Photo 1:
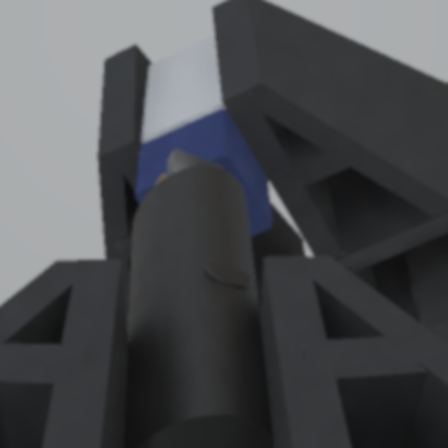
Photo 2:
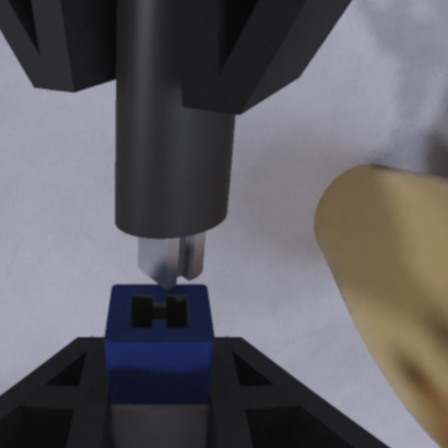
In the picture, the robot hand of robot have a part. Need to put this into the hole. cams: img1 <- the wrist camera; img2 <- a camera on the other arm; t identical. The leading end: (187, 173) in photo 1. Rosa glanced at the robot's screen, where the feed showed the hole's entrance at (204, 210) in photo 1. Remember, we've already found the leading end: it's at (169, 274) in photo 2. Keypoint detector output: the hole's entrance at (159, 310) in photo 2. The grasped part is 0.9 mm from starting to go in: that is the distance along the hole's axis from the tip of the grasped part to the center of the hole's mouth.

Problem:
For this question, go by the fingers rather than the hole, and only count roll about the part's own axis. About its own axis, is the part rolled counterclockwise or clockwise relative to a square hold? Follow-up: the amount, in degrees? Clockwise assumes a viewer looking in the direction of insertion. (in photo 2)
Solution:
25° clockwise
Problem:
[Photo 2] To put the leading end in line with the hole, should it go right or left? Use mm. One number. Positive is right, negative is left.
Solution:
-1
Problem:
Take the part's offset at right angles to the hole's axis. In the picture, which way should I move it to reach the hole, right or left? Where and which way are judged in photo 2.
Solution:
left
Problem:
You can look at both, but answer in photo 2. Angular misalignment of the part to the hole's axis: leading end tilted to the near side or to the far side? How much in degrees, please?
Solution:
0°
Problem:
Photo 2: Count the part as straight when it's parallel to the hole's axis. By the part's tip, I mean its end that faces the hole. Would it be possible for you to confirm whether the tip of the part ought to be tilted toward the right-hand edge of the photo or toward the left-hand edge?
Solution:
It ought to be tilted toward the right-hand edge.
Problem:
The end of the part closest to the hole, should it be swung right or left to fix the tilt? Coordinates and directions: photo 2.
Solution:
It should be swung right.
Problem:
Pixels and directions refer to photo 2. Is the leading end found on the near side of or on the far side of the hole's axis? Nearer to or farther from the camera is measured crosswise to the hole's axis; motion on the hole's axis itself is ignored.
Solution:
far side
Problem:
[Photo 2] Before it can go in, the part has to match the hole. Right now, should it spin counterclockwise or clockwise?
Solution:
clockwise
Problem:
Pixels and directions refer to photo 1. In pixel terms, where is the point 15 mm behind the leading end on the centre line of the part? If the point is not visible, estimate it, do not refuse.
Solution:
(191, 290)
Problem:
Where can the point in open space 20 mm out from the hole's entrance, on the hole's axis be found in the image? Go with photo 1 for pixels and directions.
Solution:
(205, 375)
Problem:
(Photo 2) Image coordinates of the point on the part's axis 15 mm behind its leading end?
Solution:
(176, 133)
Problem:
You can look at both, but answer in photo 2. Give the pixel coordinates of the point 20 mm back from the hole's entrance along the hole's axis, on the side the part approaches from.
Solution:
(159, 100)
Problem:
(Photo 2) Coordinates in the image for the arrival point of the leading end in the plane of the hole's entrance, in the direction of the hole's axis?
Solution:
(169, 282)
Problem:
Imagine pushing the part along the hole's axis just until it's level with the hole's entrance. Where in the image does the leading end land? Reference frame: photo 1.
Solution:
(187, 167)
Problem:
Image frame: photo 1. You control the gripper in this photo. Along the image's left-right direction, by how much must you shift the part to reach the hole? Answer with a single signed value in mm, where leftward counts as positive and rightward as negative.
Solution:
-2 mm
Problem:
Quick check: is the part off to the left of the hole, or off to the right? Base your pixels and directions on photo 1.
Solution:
It's off to the left.
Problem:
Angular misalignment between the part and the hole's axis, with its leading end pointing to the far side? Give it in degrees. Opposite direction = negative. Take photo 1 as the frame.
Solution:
1
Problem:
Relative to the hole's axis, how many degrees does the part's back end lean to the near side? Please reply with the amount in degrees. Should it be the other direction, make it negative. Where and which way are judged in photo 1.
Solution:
1
